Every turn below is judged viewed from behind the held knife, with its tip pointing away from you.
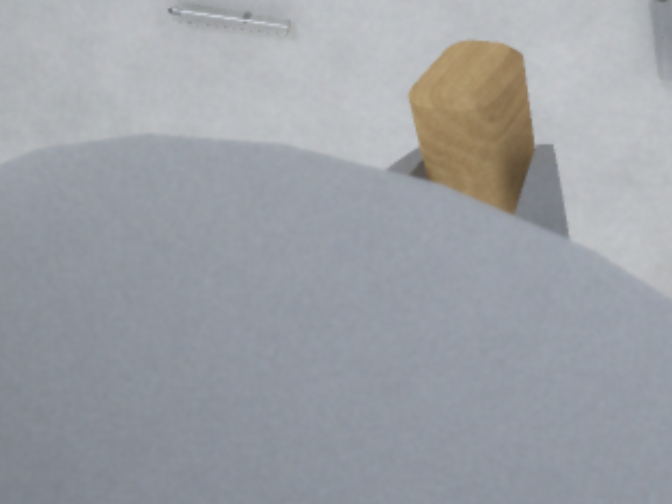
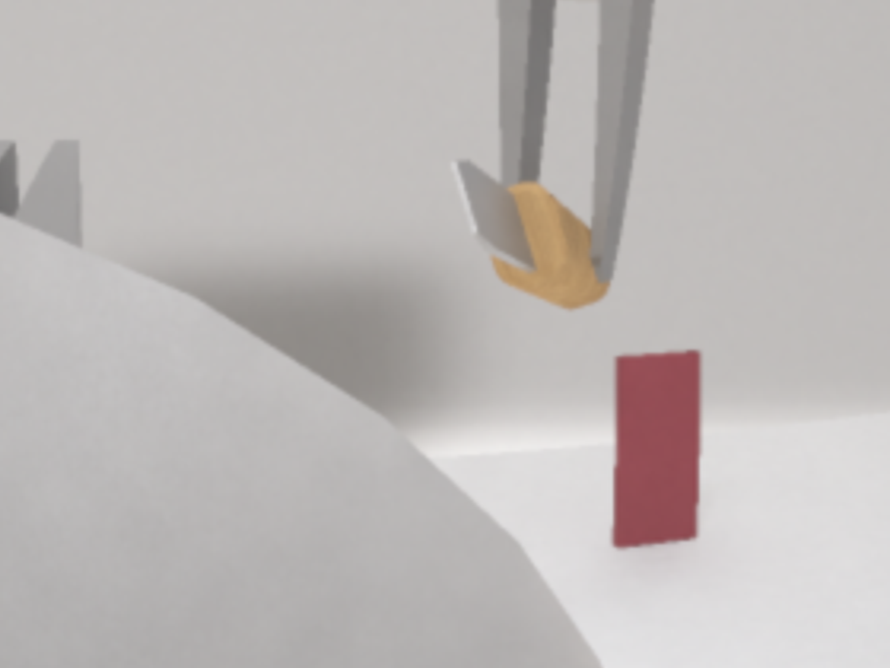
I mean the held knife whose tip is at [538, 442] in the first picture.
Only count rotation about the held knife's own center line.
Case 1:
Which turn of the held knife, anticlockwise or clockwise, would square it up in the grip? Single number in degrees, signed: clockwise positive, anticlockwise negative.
-18
